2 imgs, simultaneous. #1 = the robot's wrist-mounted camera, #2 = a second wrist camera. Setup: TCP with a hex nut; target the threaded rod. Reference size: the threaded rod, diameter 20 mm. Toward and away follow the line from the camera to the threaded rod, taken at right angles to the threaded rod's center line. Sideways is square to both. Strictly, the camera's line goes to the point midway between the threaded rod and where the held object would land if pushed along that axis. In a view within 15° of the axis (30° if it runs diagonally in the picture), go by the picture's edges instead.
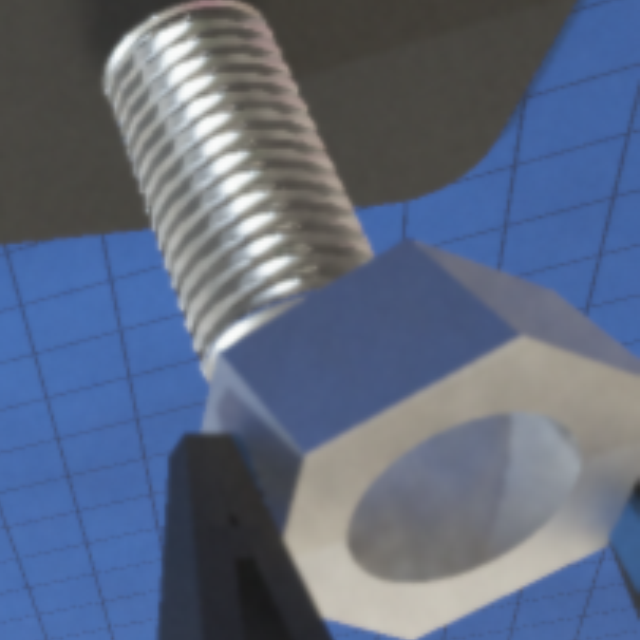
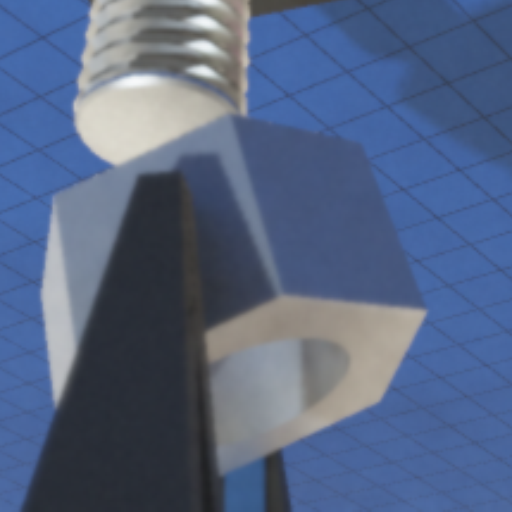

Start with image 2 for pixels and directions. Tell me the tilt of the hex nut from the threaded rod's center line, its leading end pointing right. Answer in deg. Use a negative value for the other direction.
-17.7
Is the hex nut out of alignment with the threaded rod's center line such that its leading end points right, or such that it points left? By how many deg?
17.7° left
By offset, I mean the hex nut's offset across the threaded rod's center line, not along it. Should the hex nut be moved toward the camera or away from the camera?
away from the camera
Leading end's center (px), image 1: (361,395)
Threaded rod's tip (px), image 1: (302,354)
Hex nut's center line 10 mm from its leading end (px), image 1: (417,455)
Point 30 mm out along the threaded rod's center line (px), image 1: (400,597)
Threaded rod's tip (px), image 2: (158,131)
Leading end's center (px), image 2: (200,215)
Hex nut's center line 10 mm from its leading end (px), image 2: (225,316)
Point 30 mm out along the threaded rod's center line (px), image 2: (126,446)
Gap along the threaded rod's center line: 9.7 mm
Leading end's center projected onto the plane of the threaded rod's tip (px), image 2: (206,129)
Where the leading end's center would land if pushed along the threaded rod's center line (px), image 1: (329,321)
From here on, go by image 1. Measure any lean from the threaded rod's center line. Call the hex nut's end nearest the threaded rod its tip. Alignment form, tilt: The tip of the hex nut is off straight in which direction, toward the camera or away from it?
The tip is off straight by 11.4° away from the camera.
